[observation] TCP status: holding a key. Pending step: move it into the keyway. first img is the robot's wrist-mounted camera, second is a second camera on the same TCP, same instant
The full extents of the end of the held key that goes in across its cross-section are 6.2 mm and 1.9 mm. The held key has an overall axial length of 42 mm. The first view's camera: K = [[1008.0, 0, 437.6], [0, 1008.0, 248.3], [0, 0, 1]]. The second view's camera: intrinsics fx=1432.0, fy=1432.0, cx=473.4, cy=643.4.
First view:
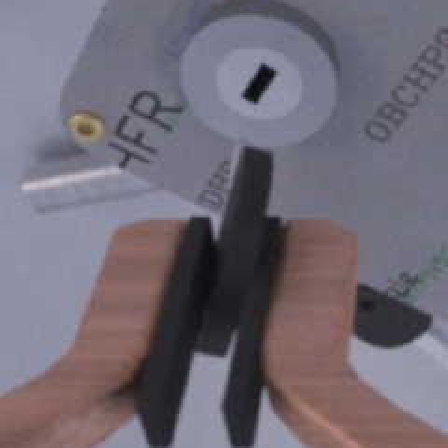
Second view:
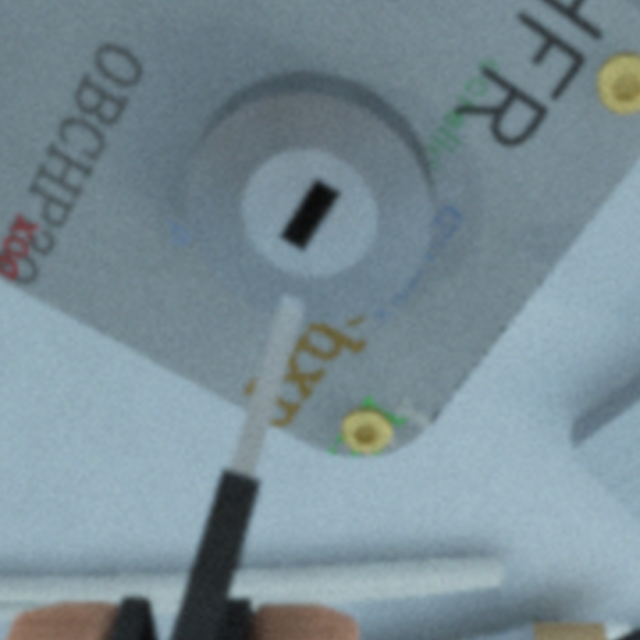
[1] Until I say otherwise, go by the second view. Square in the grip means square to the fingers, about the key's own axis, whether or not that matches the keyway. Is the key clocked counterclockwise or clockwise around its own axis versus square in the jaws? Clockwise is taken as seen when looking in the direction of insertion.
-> clockwise
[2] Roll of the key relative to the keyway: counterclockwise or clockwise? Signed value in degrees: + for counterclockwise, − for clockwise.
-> +14
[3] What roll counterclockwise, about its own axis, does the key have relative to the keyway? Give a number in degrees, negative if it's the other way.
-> +14
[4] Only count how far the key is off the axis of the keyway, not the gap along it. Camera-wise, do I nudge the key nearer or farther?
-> nearer
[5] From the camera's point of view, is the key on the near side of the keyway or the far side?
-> The far side.
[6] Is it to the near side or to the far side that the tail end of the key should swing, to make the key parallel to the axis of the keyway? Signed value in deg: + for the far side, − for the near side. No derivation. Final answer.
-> -18
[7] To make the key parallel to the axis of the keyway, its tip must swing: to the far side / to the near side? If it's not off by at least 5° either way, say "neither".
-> far side
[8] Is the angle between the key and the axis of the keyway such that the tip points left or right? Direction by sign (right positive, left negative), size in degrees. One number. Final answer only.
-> +4
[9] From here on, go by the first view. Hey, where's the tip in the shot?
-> [243, 143]
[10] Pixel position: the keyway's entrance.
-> [259, 84]
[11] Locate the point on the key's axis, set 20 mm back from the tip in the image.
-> [238, 206]
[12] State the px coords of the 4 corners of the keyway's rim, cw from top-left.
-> [262, 62], [278, 71], [256, 105], [239, 96]
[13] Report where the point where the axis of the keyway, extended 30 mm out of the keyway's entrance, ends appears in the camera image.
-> [224, 223]
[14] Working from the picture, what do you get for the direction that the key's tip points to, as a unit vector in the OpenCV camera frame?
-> [-0.14, -0.45, 0.88]
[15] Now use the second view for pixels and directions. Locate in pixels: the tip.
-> [291, 305]
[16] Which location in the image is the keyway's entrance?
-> [309, 215]
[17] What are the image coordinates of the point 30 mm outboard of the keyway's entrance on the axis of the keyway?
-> [272, 398]
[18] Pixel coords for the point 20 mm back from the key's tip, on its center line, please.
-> [234, 496]
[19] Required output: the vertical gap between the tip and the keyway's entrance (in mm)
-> 15.0 mm
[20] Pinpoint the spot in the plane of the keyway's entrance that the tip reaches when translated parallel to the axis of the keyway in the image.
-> [308, 222]
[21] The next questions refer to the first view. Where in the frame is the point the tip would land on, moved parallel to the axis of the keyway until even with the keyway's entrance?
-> [259, 80]
